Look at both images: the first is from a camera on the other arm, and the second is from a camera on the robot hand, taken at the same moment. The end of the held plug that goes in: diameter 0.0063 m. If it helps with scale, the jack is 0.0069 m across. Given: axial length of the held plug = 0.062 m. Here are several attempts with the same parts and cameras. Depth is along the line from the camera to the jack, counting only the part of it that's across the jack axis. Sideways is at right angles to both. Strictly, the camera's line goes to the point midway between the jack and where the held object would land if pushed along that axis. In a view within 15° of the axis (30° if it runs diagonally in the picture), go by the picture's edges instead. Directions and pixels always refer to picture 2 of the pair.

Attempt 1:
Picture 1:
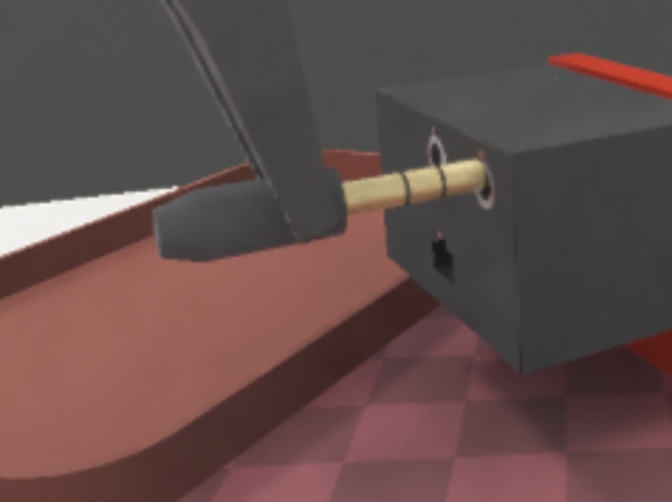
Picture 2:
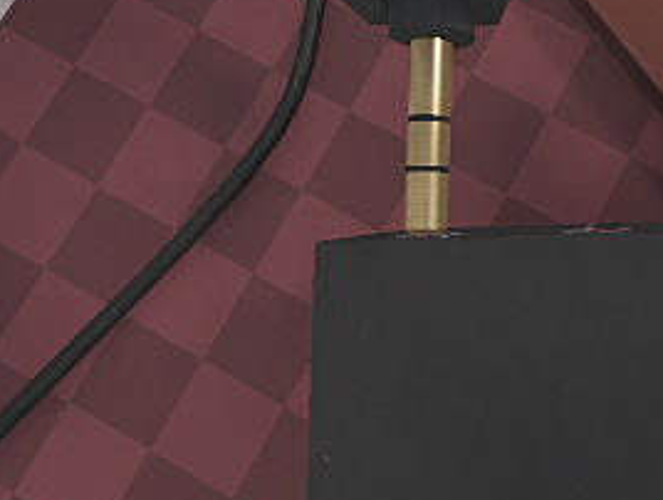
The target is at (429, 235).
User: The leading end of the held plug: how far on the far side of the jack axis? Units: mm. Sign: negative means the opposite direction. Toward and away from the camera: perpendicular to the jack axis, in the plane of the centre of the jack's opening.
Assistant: -2.2

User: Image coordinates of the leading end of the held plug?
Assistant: (425, 234)

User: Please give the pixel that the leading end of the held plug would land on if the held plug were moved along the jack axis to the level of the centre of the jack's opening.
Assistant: (425, 235)

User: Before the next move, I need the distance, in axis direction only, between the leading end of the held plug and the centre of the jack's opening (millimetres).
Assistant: 0.2

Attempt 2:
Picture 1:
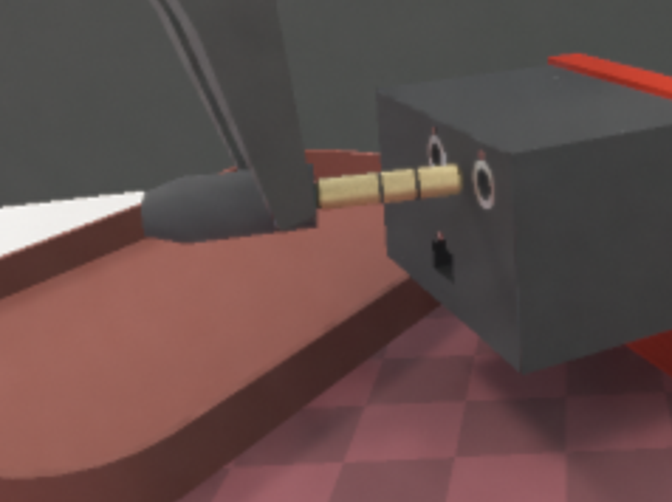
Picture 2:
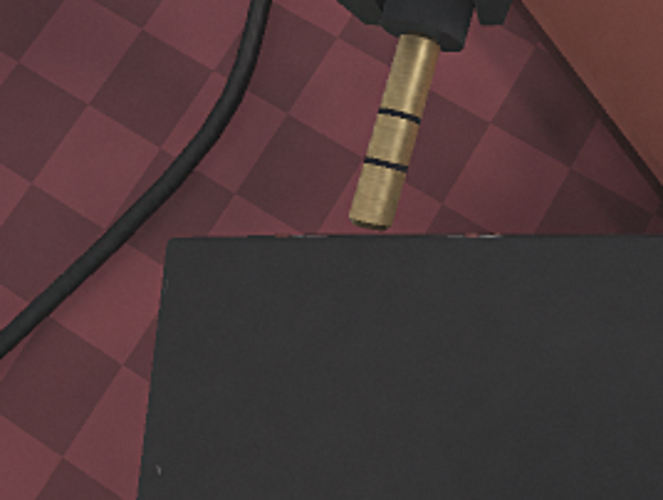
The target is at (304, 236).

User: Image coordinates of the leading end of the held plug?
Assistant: (368, 227)

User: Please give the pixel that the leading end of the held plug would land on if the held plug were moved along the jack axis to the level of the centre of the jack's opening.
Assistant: (368, 236)

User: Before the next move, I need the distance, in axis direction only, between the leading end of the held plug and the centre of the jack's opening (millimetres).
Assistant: 1.3
